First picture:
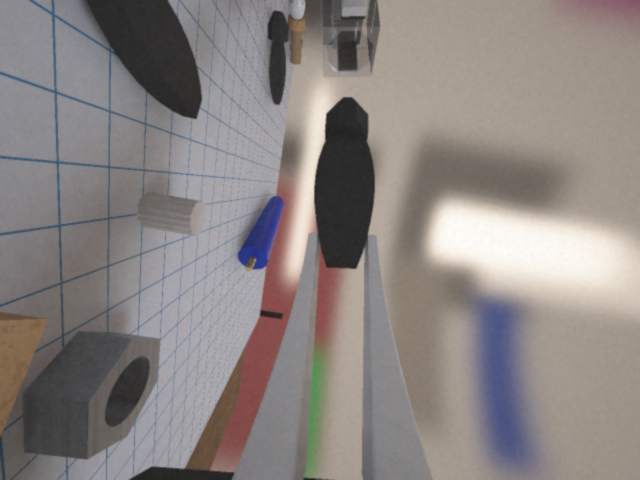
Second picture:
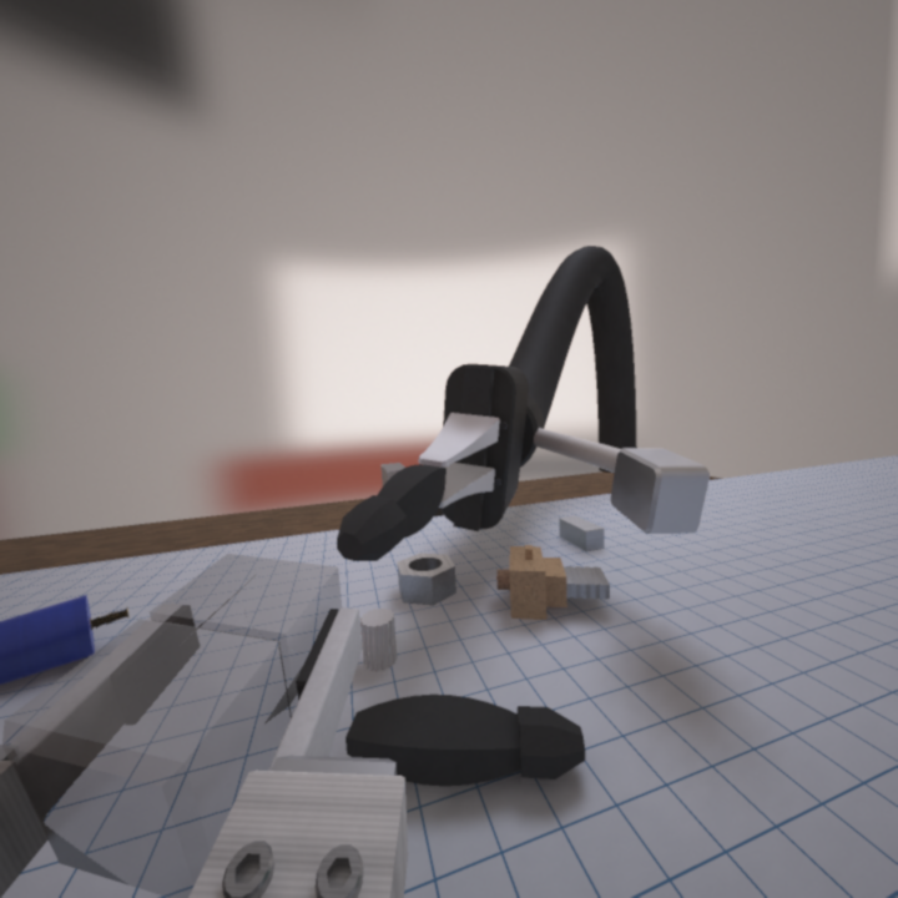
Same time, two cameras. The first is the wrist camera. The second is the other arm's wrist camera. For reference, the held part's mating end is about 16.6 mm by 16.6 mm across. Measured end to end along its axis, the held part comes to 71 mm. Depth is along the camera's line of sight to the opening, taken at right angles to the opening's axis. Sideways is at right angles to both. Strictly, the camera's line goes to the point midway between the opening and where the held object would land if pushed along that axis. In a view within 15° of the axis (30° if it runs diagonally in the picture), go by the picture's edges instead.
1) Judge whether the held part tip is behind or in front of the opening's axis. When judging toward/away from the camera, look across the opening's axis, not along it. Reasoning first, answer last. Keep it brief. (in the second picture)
The second picture: tip at (349,546), opening at (288,610)
The first picture: tip at (347,105), opening at (349,54)
Let g be the gap along the axis, d the offset away from the second picture's camera, and s the offset to the right in the second picture
s ≈ 1.4 mm
In the second picture it looks 20.2 mm out along the axis: 0.78 g - 0.63 d + 0.01 s = 20.2
In the first picture it looks 17.2 mm out along the axis: 0.64 g + 0.38 d - 0.66 s = 17.2
Solving: g = 27.3 mm, d = 1.7 mm
=> behind
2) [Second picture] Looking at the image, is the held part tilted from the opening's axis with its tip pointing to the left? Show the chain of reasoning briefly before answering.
Tip at (349,546)
50 mm back along its center line: (421,491)
If it were straight, that would be at (403,479)
The difference has a component of 21.8 px to the right
At about 2.52 px/mm, that's 21.8 / 2.52 = 8.7 mm
Its rear end leans asin(8.7 / 50) = 10° that way, so its tip points to the left
=> yes
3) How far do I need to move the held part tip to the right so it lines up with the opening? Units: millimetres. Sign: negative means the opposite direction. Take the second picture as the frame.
-1.4
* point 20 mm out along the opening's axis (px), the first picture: (351,91)
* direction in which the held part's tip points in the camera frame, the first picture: [0.05, -0.92, 0.40]
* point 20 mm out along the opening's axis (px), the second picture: (335,554)
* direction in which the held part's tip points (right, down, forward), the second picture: [-0.33, 0.19, -0.93]
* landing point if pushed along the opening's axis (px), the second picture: (290,619)
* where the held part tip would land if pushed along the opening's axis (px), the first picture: (344,54)
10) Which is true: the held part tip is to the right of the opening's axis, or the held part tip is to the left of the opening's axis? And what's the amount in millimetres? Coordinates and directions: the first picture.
2.2 mm left
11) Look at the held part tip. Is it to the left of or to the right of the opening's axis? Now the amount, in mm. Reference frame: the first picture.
2.2 mm left
